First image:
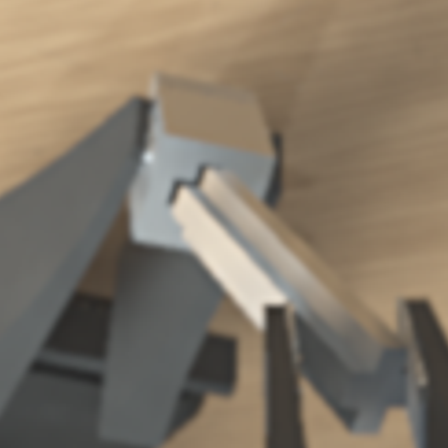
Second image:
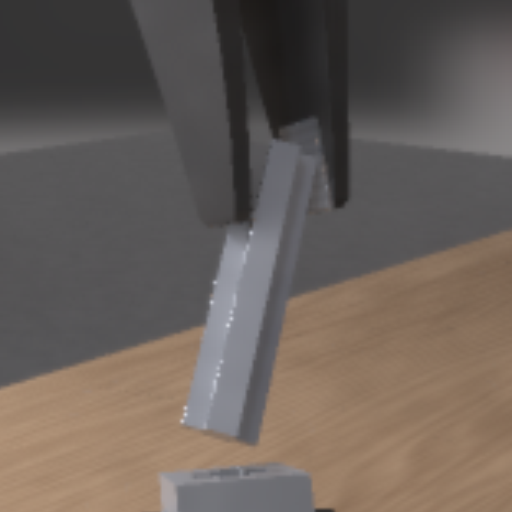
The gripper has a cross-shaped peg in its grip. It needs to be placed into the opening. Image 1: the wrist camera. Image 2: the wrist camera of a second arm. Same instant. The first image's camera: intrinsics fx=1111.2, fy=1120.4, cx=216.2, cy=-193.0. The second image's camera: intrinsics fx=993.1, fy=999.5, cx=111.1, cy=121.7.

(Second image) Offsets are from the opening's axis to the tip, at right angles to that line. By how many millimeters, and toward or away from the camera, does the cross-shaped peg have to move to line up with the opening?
1.9 mm toward the camera.
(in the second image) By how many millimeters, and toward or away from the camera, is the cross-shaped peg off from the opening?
1.9 mm away from the camera.
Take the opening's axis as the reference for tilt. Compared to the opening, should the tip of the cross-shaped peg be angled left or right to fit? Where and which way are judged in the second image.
Right.
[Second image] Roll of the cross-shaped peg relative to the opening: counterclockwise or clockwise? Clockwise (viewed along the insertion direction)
Clockwise
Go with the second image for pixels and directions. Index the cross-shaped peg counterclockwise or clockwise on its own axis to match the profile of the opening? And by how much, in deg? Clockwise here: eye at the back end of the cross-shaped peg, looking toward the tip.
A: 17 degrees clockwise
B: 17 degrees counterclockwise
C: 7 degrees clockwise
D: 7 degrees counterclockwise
D
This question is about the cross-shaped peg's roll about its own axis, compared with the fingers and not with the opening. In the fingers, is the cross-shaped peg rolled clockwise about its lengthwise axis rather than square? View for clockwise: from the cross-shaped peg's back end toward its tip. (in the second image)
Yes
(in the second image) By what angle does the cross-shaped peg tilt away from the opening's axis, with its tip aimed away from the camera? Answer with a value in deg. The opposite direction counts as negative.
-9
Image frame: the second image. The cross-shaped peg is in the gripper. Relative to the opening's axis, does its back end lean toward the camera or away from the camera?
Away
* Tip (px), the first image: x=206, y=203
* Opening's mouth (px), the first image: x=204, y=198
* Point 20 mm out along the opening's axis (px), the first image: x=219, y=271
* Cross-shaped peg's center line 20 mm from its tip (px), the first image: x=269, y=271
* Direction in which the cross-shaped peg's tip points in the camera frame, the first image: [-0.47, -0.19, 0.86]
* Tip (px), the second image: x=218, y=435
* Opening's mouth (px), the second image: x=230, y=473
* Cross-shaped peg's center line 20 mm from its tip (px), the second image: x=247, y=309
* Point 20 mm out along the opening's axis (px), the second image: x=216, y=336
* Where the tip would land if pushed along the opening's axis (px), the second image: x=222, y=472
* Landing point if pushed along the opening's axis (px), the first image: x=203, y=186
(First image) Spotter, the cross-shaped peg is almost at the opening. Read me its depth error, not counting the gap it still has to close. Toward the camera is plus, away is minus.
+2.3 mm
